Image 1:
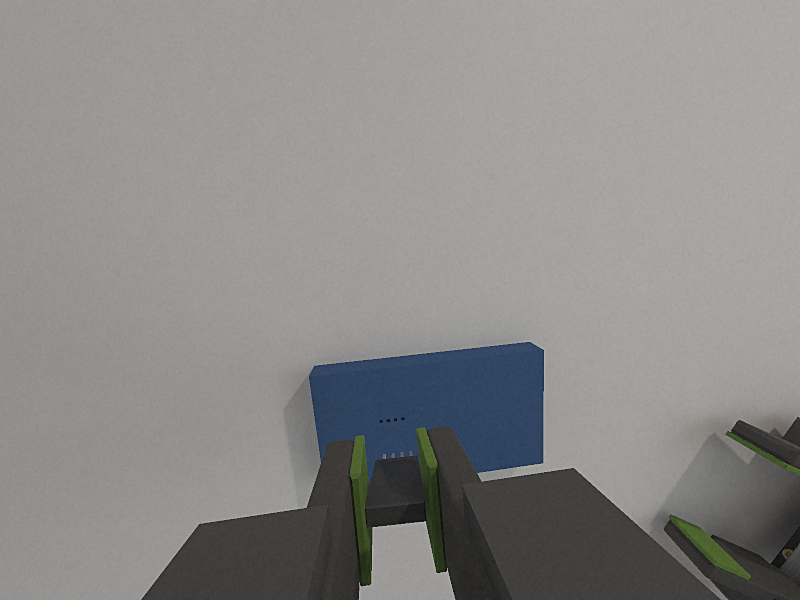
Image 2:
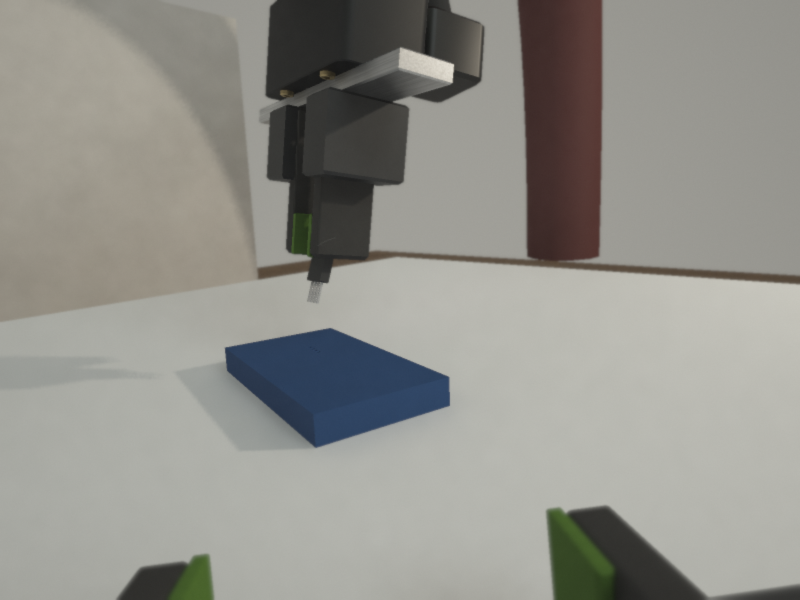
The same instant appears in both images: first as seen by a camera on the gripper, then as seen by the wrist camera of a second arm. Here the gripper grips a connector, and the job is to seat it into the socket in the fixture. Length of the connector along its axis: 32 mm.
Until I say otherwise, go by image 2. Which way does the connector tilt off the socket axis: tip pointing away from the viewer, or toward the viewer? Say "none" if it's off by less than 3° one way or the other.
Toward
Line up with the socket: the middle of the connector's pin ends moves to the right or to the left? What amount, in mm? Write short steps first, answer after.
Tip at (312, 302), socket at (314, 349)
Gap along the axis ≈ 17.7 mm
Pushed straight in, it lands at (315, 349)
Its miss has a component of 1.6 px to the right
Scale that way ≈ 2.75 px/mm
Offset = 1.6 / 2.75 = 0.6 mm
=> Left, 0.6 mm
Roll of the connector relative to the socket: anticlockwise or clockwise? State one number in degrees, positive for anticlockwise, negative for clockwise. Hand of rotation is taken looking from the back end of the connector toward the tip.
0
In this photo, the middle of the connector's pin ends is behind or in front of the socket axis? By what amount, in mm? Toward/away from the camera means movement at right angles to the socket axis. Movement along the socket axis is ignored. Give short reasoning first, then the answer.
Image 2: tip at (312, 302), socket at (314, 349)
Image 1: tip at (397, 453), socket at (391, 420)
Let g be the gap along the axis, d the offset away from image 2's camera, and s the offset to the right in image 2
s ≈ 0.6 mm
In image 2 it looks 16.9 mm out along the axis: 0.96 g + 0.27 d = 16.9
In image 1 it looks 0.6 mm across the axis (right is positive): -0.91 d + 0.41 s = 0.6
Solving: g = 17.7 mm, d = -0.4 mm
=> In front, 0.4 mm
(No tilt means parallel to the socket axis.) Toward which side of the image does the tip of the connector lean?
Left
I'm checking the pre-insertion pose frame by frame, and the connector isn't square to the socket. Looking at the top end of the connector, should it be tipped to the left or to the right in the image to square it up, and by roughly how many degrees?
To the left, about 16°
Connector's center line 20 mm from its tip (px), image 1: (396, 485)
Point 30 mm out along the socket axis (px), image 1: (399, 489)
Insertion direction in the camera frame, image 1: [-0.10, -0.16, 0.98]
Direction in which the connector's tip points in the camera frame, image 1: [0.00, 0.17, 0.99]
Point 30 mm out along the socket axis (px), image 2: (308, 269)
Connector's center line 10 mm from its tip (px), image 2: (318, 275)
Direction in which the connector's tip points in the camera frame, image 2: [-0.20, 0.98, -0.07]
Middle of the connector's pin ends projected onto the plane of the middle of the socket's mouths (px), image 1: (393, 419)
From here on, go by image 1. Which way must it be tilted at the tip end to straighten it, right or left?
left
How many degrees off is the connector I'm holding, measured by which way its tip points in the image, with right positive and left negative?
3°
